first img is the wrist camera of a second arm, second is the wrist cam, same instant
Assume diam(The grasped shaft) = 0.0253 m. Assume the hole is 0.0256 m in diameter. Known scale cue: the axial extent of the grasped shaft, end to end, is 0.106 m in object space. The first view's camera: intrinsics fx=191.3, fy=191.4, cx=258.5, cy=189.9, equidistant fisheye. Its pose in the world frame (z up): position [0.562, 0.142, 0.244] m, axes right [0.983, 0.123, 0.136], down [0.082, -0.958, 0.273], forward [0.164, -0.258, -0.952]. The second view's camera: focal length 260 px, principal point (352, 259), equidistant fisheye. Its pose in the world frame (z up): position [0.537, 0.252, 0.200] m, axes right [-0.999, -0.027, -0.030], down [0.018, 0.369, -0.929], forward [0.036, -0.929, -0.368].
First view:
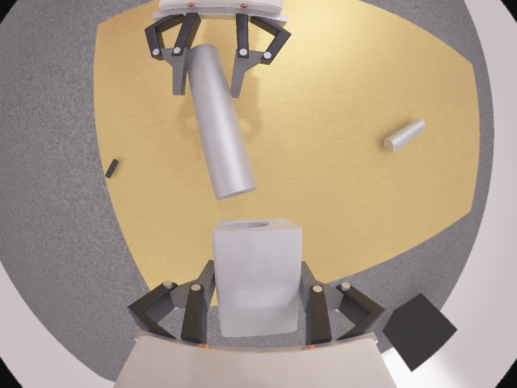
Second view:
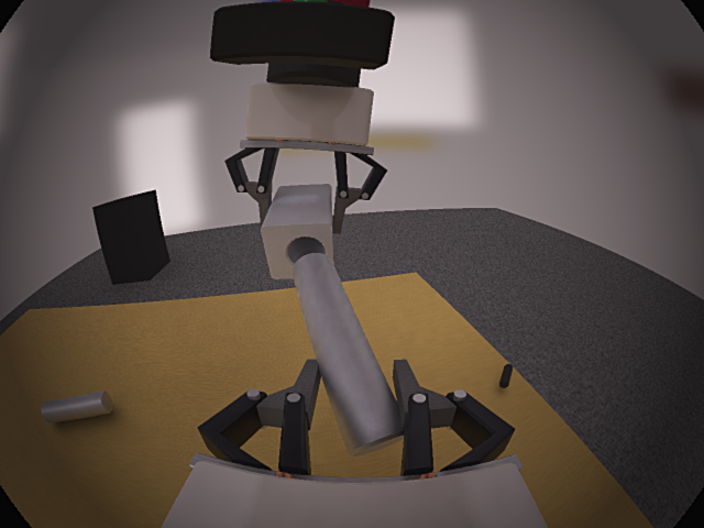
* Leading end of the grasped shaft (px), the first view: (237, 195)
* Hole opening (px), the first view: (246, 223)
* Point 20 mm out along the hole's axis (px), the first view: (245, 190)
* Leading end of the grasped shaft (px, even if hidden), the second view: (312, 268)
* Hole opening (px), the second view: (306, 253)
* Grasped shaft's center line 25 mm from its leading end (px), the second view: (322, 297)
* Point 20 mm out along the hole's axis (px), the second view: (304, 273)
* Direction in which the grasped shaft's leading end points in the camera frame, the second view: [-0.33, -0.61, 0.72]
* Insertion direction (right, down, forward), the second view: [-0.08, -0.62, 0.78]
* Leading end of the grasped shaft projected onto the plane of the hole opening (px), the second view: (313, 251)
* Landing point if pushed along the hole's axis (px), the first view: (237, 224)
